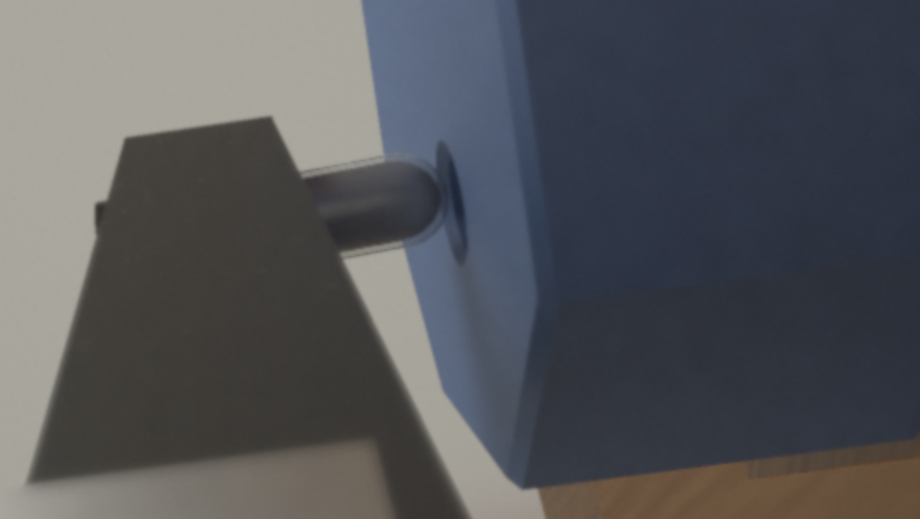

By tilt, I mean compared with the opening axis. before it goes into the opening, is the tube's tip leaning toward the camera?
yes
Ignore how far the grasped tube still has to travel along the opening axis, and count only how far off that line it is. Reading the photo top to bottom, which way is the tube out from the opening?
Toward the top
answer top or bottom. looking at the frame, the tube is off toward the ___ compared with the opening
top
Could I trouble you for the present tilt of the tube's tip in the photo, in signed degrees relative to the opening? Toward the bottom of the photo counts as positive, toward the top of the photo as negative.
-3°
